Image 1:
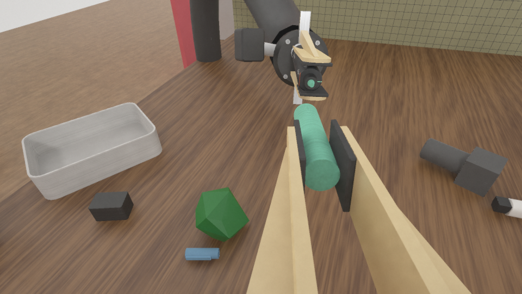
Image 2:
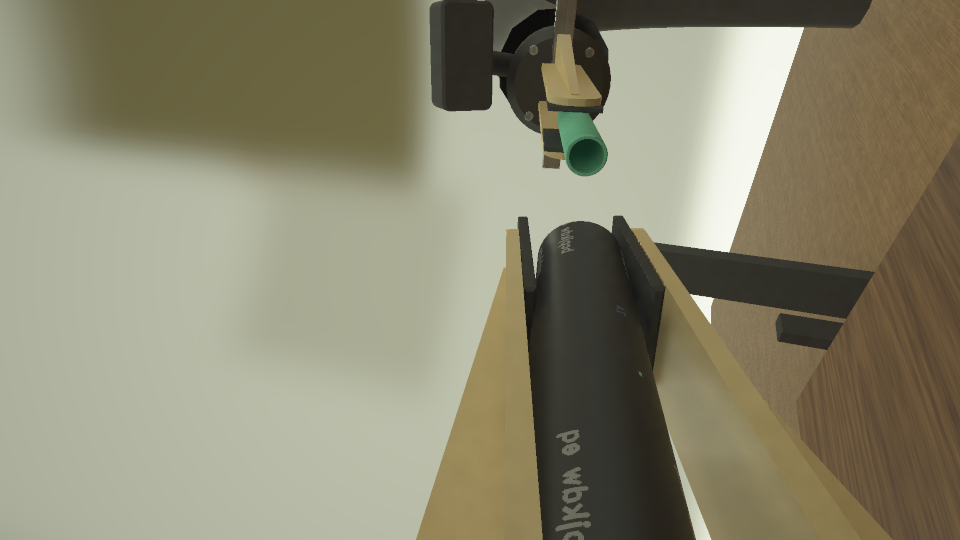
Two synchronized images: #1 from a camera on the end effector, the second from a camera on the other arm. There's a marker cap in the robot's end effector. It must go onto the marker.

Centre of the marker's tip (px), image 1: [311, 85]
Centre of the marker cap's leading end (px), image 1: [305, 114]
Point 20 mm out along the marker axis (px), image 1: [315, 95]
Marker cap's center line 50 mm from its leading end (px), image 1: [318, 163]
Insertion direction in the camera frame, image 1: [0.05, -0.48, 0.88]
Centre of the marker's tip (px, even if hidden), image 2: [577, 235]
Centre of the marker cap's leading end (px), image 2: [586, 156]
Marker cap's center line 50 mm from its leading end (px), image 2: [574, 122]
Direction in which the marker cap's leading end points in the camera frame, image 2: [-0.09, 0.45, -0.89]
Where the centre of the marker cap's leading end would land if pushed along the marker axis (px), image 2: [595, 204]
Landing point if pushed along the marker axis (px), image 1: [300, 90]
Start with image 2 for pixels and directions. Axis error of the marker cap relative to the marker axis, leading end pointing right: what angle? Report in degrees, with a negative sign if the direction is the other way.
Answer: +2
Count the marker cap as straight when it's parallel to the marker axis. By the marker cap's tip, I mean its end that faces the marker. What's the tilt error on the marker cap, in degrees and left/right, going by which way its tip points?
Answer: 2° right
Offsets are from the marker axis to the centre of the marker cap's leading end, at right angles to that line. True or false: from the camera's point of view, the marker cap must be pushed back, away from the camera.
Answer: True
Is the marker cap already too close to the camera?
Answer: Yes
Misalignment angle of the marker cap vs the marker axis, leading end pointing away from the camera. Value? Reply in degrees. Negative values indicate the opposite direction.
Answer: +1
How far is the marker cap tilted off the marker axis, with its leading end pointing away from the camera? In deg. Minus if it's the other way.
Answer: +1
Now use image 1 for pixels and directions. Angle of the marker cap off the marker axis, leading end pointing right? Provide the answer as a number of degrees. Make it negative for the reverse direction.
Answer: -1
